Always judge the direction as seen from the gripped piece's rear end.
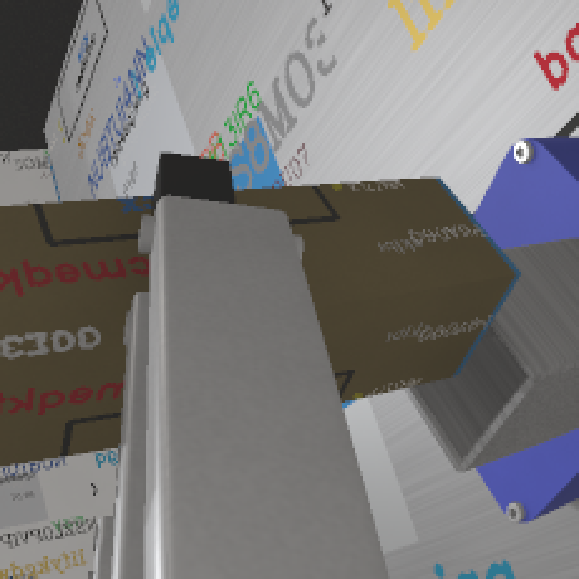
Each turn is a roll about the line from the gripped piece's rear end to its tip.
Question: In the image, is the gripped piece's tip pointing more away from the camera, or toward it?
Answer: away
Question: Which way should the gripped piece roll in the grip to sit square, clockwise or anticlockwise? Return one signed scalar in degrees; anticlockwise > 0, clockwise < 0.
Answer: +7
